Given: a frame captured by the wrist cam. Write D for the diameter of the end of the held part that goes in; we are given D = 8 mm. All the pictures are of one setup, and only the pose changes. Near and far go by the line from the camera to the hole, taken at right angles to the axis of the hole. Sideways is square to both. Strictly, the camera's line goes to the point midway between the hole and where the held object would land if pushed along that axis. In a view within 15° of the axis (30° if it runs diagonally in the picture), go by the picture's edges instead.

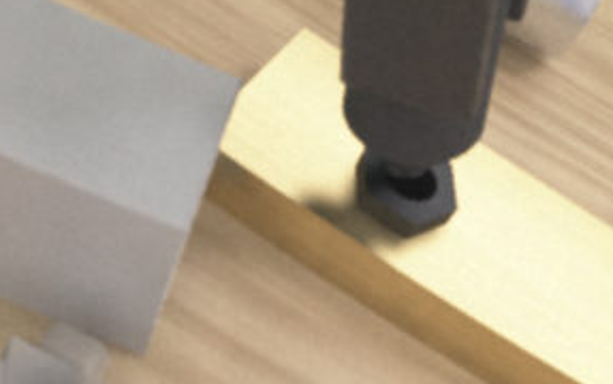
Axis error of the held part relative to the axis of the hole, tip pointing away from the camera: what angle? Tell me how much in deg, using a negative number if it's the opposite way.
6
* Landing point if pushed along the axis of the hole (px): (397, 170)

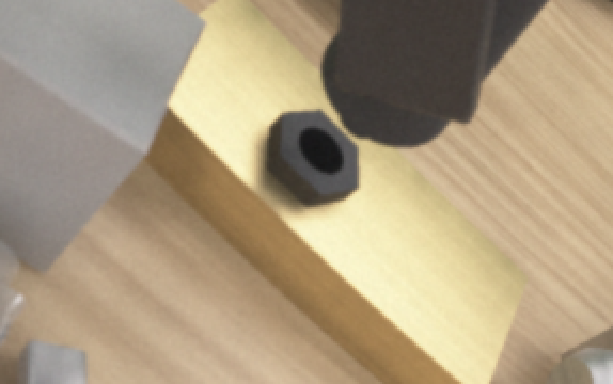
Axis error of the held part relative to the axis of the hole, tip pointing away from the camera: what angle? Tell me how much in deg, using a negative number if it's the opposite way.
17
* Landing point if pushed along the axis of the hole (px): (322, 152)

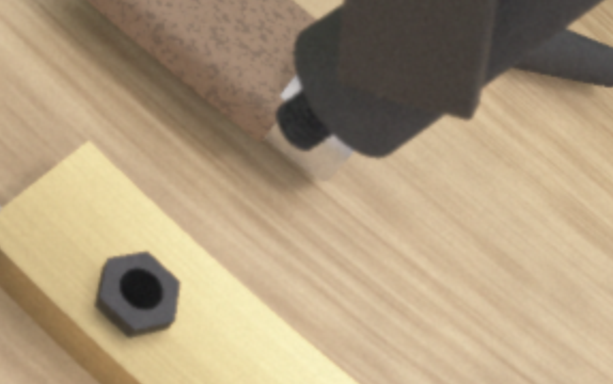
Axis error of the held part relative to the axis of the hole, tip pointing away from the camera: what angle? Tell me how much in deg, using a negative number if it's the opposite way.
-9
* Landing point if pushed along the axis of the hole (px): (160, 301)

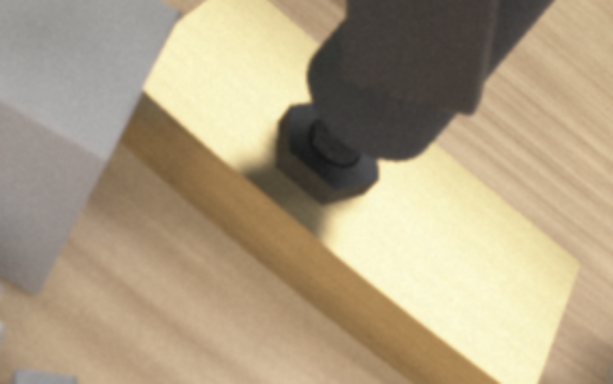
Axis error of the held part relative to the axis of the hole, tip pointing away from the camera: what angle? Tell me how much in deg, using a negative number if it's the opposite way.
0
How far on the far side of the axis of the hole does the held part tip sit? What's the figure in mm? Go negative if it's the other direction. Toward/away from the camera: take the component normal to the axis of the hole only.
0.0
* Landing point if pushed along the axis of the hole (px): (334, 142)

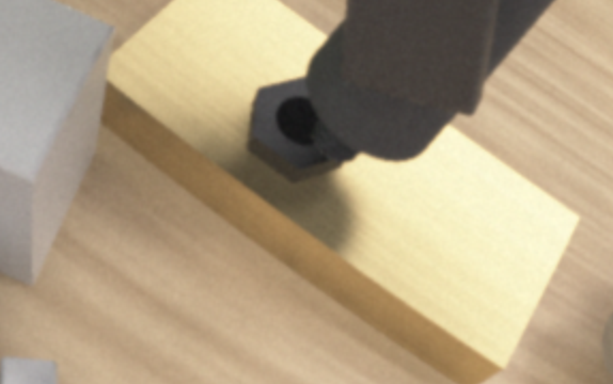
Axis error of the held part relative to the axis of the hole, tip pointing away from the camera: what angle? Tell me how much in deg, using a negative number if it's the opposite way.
-10
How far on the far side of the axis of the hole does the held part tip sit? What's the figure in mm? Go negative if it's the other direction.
-3.1
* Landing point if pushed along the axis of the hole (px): (328, 154)

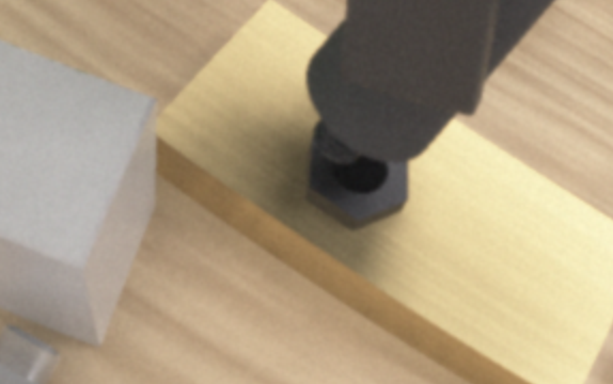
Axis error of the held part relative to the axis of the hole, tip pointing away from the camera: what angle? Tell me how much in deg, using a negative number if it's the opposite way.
-14
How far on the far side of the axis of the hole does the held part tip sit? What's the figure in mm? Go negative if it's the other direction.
0.3
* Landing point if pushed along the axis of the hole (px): (331, 153)

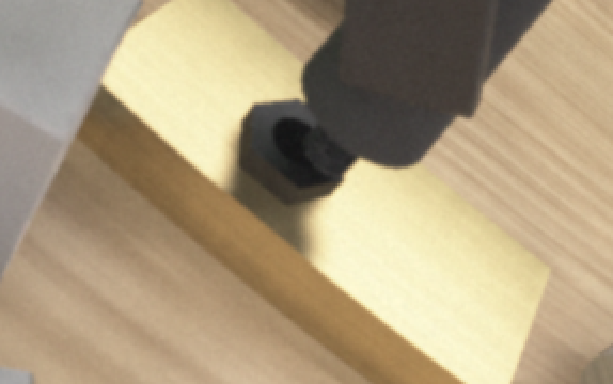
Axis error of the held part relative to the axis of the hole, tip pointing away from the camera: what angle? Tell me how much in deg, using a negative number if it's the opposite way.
-3
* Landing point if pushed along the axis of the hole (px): (322, 159)

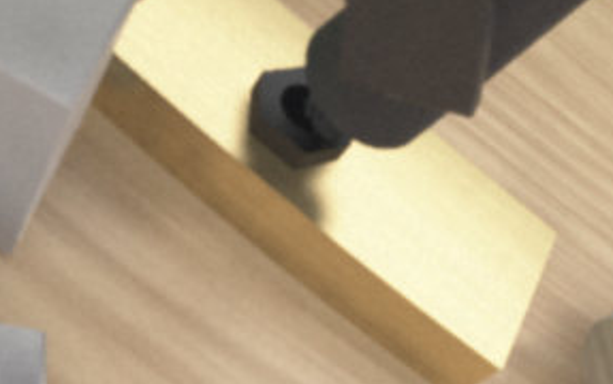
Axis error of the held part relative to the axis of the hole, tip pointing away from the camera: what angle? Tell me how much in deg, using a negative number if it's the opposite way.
5
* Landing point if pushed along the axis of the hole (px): (325, 118)
